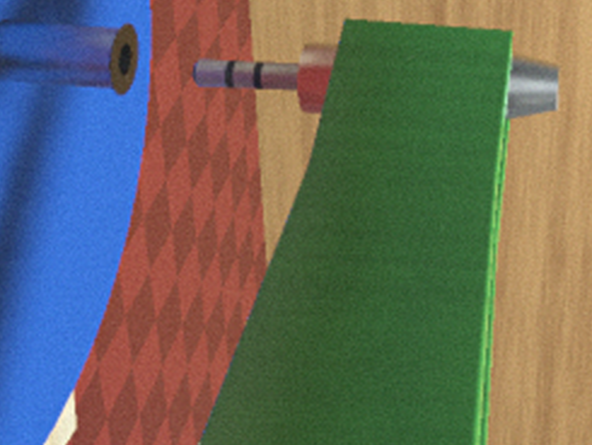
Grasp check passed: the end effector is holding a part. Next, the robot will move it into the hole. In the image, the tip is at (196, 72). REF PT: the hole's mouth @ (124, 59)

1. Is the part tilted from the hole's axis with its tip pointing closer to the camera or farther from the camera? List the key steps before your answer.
If it were straight, the part would be seen about 73° from end-on
It's seen about 70° from end-on
Its tail end leans 73 - 70 = 3° closer to the camera, so its tip points farther from the camera
So: Farther

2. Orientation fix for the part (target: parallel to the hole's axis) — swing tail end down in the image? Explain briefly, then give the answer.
Tip at (196, 72)
30 mm back along its center line: (433, 82)
If it were straight, that would be at (434, 89)
The difference has a component of 7.4 px up in the image
At about 7.77 px/mm, that's 7.4 / 7.77 = 1.0 mm
Its tail end leans asin(1.0 / 30) = 2° that way, so its tip points down in the image
So: Yes

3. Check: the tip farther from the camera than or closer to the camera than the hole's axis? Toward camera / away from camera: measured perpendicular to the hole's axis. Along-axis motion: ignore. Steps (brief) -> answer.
Tip at (196, 72), hole at (124, 59)
Gap along the axis ≈ 9.4 mm
Pushed straight in, it lands at (119, 67)
Its miss has a component of 4.0 px closer to the camera
Scale that way ≈ 2.98 px/mm
Offset = 4.0 / 2.98 = 1.3 mm
So: Closer
